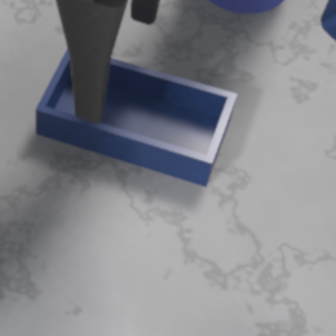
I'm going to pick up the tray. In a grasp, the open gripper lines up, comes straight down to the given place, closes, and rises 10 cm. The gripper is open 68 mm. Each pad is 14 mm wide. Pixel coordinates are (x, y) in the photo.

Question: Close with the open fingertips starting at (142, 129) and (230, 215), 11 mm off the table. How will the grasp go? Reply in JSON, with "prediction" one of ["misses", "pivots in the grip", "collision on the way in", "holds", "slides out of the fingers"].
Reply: {"prediction": "holds"}
